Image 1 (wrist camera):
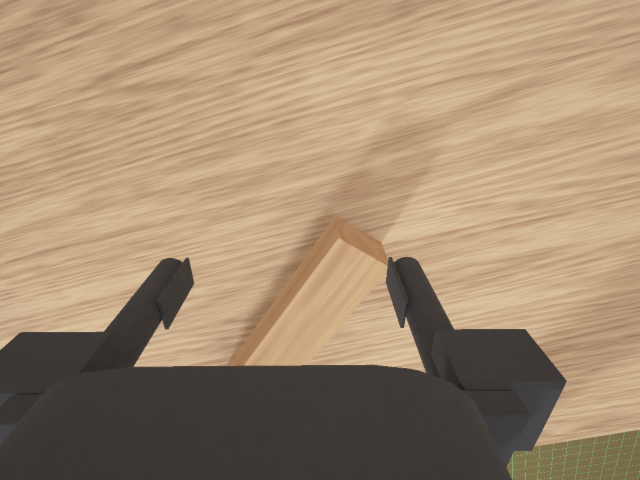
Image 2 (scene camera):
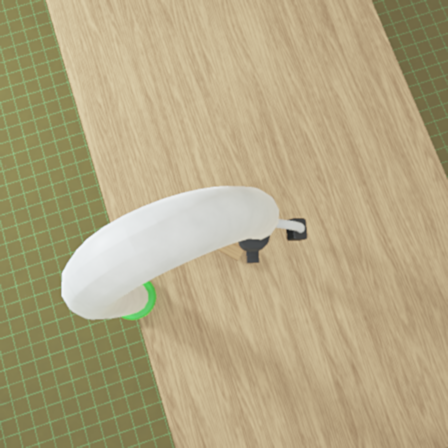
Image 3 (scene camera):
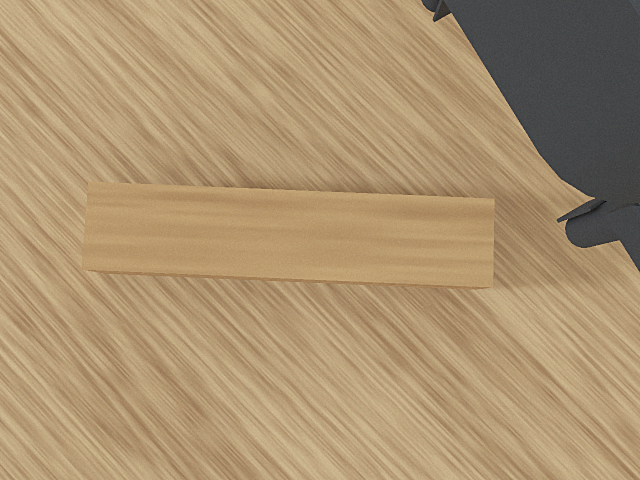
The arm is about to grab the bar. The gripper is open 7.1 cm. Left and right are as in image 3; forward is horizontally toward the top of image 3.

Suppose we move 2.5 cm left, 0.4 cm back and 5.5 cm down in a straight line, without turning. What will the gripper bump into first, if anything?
The bar
